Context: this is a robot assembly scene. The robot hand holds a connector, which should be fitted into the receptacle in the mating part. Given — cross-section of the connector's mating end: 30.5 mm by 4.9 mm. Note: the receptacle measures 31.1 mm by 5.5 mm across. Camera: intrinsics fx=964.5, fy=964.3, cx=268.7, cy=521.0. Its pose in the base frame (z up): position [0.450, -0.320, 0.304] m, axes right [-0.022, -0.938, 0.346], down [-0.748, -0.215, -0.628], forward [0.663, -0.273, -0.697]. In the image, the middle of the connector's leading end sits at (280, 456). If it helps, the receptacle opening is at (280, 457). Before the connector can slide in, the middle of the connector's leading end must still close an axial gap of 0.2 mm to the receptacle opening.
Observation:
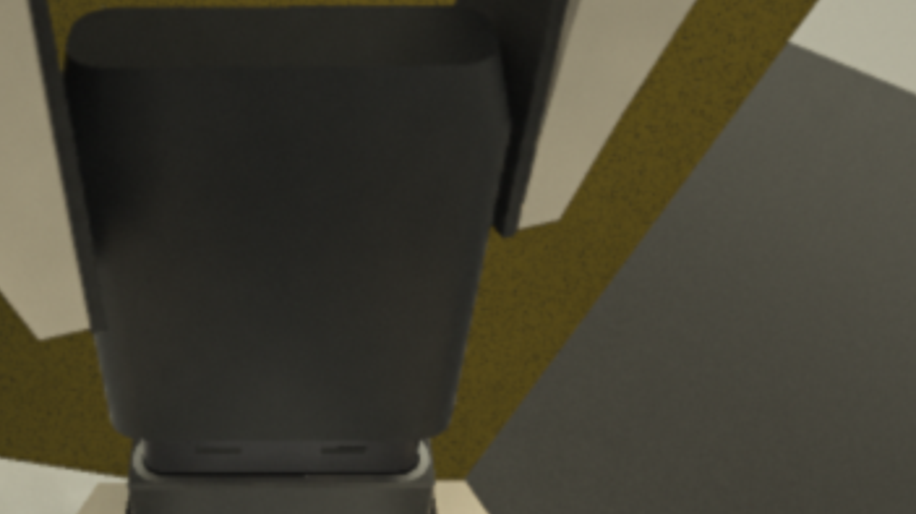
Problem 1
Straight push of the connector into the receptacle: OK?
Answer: Yes. It's lined up and straight, so push it straight in.

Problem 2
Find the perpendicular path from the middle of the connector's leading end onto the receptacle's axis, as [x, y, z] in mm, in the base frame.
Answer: [0.1, 0.0, 0.0]

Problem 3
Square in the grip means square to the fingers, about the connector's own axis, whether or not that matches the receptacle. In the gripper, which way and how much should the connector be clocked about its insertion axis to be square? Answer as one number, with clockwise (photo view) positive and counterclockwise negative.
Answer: -19.6°

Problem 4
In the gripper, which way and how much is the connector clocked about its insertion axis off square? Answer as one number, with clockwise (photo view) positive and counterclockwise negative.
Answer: 19.6°

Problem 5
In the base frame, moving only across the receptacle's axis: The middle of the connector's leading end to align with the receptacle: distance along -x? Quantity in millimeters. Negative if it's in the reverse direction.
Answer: -0.1

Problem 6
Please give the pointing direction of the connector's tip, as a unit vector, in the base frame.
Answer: [0.07, -0.35, -0.93]

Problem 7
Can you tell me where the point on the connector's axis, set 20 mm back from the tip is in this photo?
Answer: (280, 317)

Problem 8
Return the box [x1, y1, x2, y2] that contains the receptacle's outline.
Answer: [141, 438, 420, 476]

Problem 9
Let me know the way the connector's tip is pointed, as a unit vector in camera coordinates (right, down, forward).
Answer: [0.01, 0.61, 0.79]

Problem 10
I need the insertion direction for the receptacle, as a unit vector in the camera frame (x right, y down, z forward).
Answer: [0.01, 0.61, 0.79]

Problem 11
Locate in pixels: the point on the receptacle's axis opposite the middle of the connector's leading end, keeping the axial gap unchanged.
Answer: (280, 455)

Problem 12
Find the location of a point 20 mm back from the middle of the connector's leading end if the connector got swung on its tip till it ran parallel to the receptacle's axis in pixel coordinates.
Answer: (280, 317)

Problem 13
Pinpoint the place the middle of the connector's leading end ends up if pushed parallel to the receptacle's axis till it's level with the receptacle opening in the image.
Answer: (280, 458)

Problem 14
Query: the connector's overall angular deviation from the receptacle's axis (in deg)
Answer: 0.3
